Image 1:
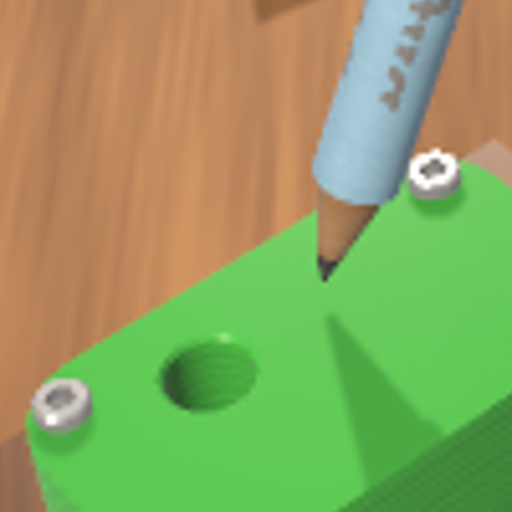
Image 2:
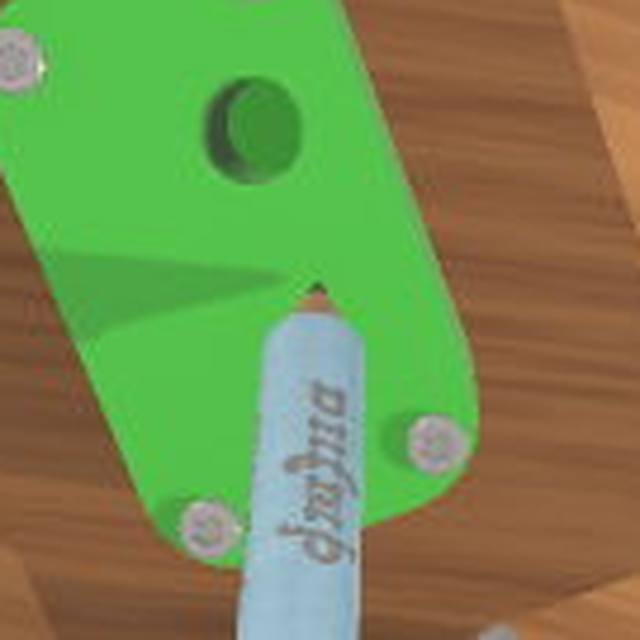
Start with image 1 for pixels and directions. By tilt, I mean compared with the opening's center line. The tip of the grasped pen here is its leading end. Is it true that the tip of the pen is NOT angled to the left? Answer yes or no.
no

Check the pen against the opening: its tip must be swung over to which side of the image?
Right

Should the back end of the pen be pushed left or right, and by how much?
Left, 22°

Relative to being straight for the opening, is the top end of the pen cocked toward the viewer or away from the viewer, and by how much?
Away from the viewer, 4°

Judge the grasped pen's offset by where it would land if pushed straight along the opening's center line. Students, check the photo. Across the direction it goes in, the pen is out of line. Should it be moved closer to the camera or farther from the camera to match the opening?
Closer

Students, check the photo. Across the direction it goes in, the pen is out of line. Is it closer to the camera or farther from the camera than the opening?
Farther

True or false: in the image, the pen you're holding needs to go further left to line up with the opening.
True

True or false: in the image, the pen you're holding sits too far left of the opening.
False

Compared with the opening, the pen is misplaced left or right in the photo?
Right
